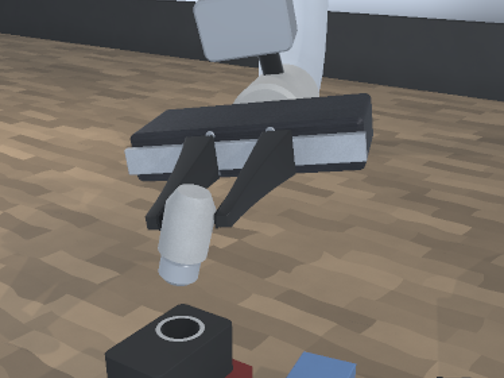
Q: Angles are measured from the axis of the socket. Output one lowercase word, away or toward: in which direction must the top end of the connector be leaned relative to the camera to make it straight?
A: away

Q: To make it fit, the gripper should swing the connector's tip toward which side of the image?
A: Right

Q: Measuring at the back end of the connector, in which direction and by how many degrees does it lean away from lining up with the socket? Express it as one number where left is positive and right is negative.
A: -12°
